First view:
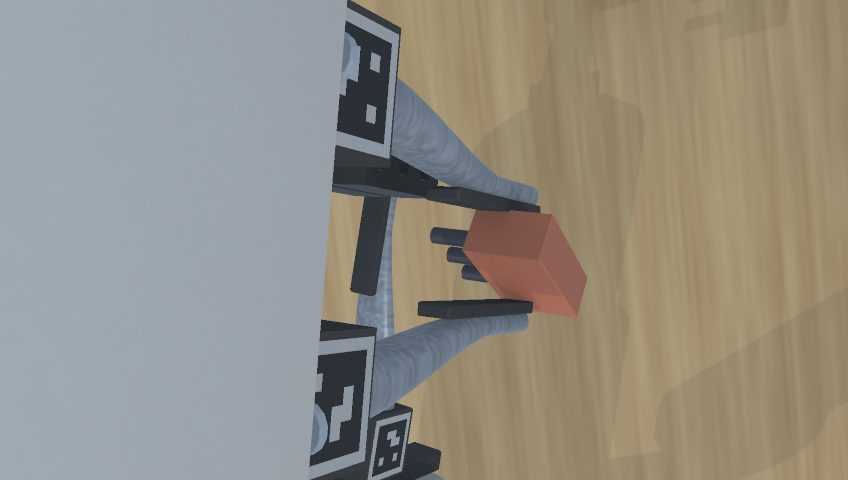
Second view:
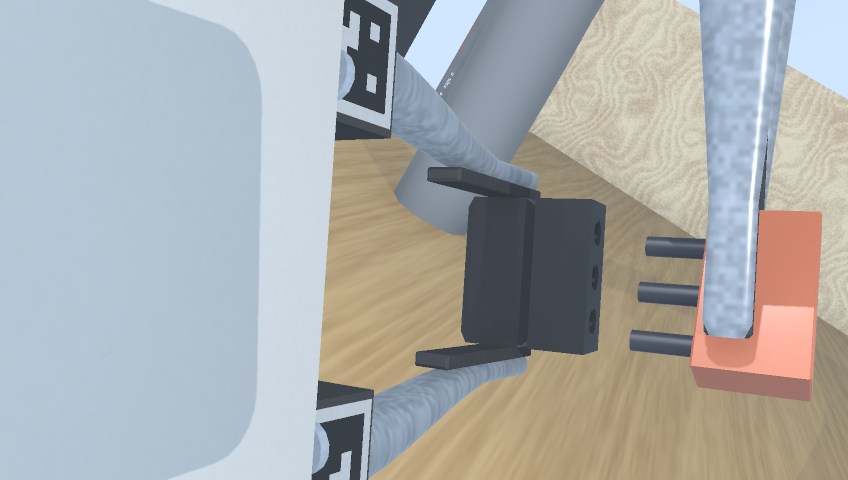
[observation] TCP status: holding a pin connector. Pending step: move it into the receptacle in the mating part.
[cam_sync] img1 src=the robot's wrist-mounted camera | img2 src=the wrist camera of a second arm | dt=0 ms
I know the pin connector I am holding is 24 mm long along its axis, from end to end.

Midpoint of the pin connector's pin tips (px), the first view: (450, 254)
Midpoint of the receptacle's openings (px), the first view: (405, 165)
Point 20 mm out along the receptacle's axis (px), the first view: (493, 166)
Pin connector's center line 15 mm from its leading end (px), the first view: (519, 263)
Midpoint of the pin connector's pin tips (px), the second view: (639, 291)
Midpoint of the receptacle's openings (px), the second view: (595, 277)
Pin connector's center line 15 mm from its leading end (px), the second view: (744, 299)
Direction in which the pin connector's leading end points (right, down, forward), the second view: [-0.88, -0.05, 0.47]
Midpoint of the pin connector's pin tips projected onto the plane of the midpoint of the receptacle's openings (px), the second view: (569, 286)
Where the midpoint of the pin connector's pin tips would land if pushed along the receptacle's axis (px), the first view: (403, 250)
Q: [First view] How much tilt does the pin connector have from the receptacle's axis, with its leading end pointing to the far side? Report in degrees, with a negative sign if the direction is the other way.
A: 0
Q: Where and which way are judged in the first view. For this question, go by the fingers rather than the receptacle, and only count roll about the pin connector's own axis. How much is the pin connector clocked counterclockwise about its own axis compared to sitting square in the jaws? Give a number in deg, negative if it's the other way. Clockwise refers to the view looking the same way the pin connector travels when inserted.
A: -25
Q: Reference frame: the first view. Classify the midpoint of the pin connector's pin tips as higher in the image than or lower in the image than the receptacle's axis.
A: Lower
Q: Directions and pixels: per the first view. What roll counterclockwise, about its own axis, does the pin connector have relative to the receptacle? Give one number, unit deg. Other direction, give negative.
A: -25
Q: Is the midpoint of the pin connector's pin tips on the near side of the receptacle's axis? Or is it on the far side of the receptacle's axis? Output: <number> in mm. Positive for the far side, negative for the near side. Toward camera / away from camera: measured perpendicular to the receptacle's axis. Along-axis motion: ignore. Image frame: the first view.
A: 0.7
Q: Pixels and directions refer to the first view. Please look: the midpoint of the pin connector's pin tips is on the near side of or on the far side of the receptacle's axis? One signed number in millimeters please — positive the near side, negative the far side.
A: -0.7
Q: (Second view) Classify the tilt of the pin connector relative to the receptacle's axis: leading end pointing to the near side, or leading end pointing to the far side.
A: Far side
